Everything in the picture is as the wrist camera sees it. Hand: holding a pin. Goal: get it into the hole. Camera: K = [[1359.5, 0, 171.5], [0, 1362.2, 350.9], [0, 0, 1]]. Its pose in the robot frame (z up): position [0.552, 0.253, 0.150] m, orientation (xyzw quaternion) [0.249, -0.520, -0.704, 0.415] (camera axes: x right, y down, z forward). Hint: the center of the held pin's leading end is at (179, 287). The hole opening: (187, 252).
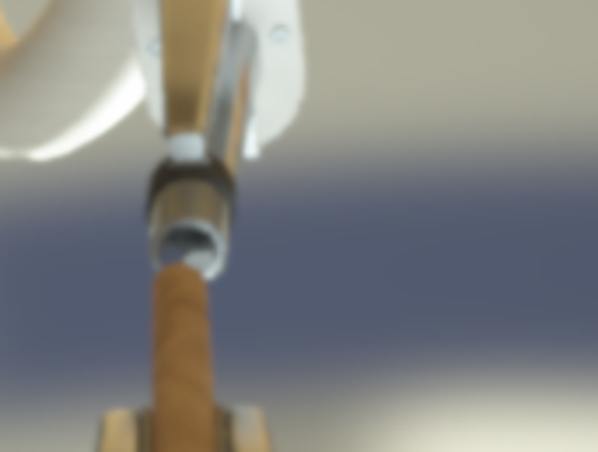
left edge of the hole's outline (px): (157, 249)
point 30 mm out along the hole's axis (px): (180, 346)
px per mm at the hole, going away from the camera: 5.0
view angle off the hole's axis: 30°
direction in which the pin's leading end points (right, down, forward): [-0.01, -0.51, 0.86]
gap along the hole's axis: 8.4 mm
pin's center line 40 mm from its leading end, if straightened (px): (168, 428)
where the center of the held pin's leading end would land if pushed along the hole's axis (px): (181, 262)
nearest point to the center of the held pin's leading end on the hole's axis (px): (185, 276)
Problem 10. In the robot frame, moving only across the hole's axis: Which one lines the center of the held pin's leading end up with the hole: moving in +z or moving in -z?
-z
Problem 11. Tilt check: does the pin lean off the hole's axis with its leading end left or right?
left
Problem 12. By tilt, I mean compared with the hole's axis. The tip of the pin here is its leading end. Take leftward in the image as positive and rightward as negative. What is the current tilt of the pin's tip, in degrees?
3°
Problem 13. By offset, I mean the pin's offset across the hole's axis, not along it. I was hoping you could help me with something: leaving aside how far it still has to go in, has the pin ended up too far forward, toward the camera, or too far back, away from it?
back
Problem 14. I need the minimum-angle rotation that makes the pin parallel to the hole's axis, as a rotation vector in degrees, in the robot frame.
[-2, -2, 3]
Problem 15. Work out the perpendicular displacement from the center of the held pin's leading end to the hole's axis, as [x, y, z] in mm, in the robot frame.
[-0.1, -1.3, -2.0]
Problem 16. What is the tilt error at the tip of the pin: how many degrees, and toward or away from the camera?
3° away from the camera
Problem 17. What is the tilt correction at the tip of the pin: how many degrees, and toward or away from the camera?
3° toward the camera
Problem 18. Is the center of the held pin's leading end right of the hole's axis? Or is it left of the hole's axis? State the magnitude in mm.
left, 0.9 mm
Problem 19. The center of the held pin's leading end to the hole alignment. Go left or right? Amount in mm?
right, 0.9 mm
